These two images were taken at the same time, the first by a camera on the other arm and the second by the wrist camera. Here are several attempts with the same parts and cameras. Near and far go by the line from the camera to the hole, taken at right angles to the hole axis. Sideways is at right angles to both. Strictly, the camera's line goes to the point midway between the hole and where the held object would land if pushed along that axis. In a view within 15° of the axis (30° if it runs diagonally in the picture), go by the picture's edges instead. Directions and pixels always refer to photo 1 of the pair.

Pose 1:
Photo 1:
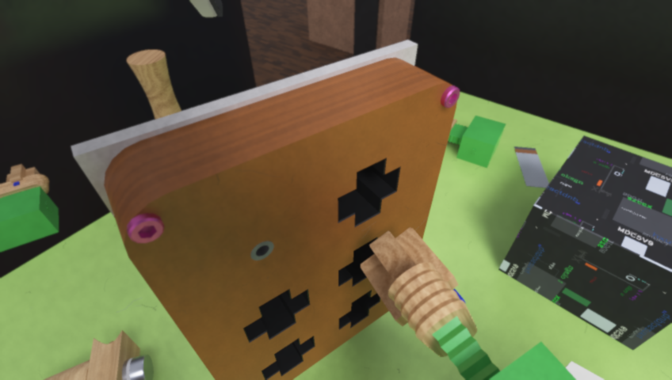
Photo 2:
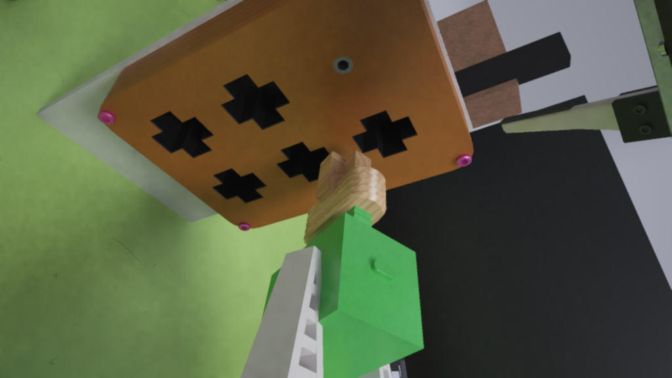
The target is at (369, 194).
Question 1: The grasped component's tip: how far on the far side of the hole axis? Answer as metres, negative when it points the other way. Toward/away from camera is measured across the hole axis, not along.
0.0146
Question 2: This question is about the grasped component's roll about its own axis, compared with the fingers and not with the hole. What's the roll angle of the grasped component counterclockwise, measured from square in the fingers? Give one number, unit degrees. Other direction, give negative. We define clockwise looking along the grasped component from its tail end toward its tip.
26
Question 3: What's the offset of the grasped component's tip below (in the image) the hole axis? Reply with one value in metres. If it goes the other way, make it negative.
0.0087
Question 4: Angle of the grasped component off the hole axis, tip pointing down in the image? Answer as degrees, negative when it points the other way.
-7
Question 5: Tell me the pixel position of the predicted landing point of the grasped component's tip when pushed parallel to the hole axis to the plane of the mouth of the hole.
(367, 229)

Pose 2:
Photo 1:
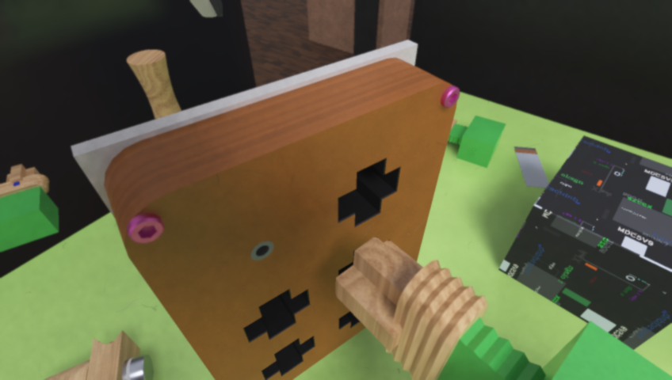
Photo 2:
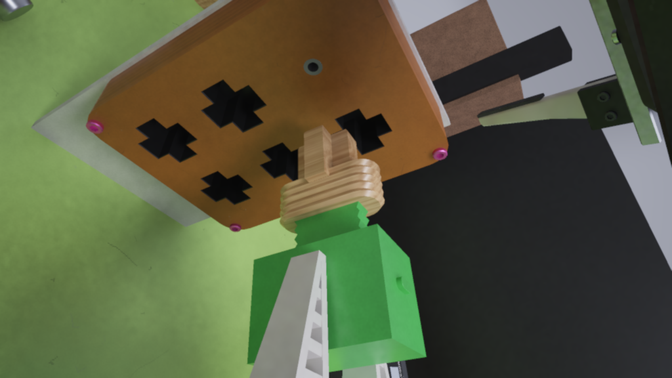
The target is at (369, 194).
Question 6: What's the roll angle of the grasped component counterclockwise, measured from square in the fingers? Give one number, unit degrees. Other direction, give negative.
0
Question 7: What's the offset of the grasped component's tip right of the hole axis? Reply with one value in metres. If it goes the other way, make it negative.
-0.0166
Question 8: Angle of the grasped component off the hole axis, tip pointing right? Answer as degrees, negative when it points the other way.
-5
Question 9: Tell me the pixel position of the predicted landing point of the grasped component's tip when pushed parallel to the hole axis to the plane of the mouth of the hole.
(330, 231)
